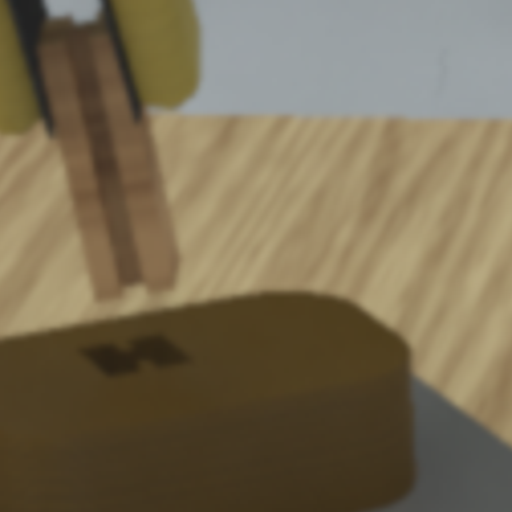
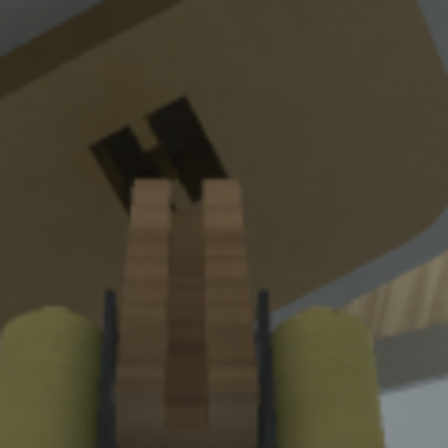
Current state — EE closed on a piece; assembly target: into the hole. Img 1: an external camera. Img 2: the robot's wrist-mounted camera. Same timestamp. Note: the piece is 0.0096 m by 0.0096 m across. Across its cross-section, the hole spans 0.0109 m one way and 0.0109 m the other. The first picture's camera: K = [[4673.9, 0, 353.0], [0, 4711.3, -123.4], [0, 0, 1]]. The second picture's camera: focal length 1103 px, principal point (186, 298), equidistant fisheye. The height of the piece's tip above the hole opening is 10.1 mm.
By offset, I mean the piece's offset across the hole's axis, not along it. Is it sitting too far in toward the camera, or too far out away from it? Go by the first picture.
Too far in toward the camera
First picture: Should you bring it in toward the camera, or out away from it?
Out away from it
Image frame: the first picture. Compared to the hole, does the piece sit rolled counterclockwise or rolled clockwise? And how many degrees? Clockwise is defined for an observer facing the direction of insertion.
26.2 degrees clockwise
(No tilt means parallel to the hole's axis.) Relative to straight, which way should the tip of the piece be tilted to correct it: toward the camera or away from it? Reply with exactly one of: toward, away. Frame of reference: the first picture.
toward
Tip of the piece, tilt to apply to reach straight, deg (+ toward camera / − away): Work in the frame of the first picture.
3.1°
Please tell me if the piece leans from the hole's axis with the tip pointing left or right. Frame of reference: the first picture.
Right
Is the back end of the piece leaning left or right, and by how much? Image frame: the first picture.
Left, 9.0°
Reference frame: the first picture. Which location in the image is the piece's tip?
(138, 280)
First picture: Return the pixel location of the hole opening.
(135, 355)
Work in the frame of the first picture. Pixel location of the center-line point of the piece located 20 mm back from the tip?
(103, 123)
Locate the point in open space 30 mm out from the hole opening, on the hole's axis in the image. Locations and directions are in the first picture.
(123, 112)
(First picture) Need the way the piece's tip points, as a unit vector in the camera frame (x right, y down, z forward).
[0.19, 0.93, 0.30]
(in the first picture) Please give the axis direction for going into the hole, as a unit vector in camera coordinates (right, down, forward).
[0.04, 0.97, 0.24]
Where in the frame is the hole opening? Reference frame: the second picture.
(161, 165)
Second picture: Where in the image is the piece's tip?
(186, 225)
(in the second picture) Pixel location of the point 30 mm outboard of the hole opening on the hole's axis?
(212, 303)
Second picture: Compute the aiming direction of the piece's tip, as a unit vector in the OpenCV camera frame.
[0.00, -0.53, 0.85]
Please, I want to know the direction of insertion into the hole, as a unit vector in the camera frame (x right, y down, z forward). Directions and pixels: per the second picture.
[-0.15, -0.46, 0.88]
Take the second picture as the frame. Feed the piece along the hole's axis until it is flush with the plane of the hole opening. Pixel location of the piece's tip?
(171, 185)
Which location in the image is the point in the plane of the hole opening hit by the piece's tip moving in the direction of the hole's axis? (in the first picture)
(142, 361)
